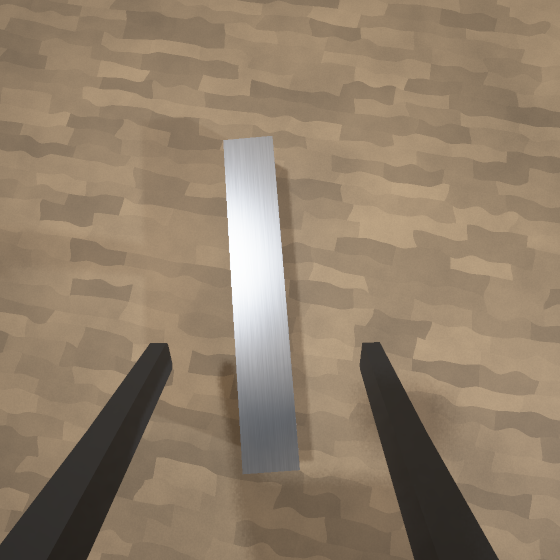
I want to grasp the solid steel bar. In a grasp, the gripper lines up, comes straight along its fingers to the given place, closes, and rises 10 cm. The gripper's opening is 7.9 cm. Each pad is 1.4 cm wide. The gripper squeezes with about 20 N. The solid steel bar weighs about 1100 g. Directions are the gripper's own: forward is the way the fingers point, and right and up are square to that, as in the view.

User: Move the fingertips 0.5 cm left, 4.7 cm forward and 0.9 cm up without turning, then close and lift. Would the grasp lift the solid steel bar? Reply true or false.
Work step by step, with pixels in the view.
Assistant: Open fingertips: (186, 283) and (334, 282)
Their height above the table: 2.4 cm
Way in: clear.
The fingers overlap it by 1.2 cm from their tips.
Width at the pads: 2.8 cm
Once gripped, the pads press on it about 5° from head-on.
Weight: about 1100 g
Center of mass: (261, 295)
The pads can hold that.
Answer: true
